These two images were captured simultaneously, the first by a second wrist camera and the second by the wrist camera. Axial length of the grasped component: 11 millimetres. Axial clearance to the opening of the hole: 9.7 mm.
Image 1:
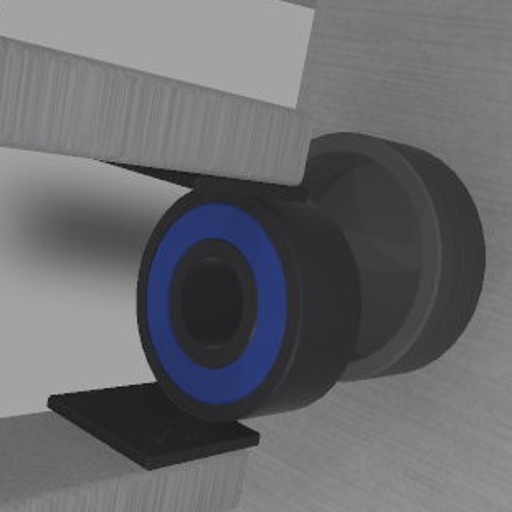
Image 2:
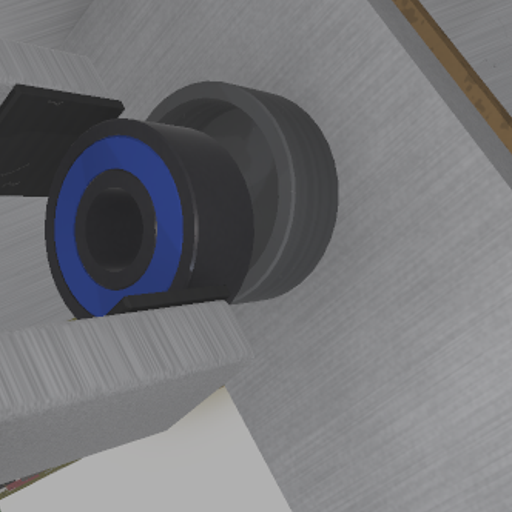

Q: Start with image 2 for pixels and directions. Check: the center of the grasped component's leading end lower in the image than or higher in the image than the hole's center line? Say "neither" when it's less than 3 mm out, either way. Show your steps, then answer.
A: Leading end at (173, 229), hole at (200, 194)
Gap along the axis ≈ 9.7 mm
Pushed straight in, it lands at (218, 229)
Its miss has a component of 34.0 px toward the bottom of the picture
Scale that way ≈ 6.67 px/mm
Offset = 34.0 / 6.67 = 5.1 mm
So: lower
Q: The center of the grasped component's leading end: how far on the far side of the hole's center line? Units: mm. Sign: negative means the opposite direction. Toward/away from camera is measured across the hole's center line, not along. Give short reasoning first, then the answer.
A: Image 2: leading end at (173, 229), hole at (200, 194)
Image 1: leading end at (273, 302), hole at (332, 257)
Let g be the gap along the axis, d the offset away from image 2's camera, and s the offset downward in image 2
s ≈ 5.1 mm
In image 2 it looks 3.5 mm out along the axis: 0.66 g + 0.75 d - 0.03 s = 3.5
In image 1 it looks 6.1 mm across the axis (down is positive): -0.77 d + 0.64 s = 6.1
Solving: g = 9.7 mm, d = -3.7 mm
So: -3.7
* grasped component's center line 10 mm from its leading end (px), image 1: (216, 303)
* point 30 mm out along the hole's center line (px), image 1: (158, 250)
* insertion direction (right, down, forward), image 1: [0.60, -0.01, 0.80]
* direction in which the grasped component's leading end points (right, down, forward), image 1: [0.59, 0.00, 0.81]
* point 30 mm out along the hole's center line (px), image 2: (34, 187)
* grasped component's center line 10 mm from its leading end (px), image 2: (118, 229)
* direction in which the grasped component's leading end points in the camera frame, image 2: [0.60, -0.01, 0.80]
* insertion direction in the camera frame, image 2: [0.60, -0.01, 0.80]
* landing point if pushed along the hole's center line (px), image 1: (321, 301)
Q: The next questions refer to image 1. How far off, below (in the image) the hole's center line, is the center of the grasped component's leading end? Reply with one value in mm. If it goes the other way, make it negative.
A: 6.0
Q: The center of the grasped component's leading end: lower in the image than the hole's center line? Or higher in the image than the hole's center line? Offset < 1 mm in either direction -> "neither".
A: lower
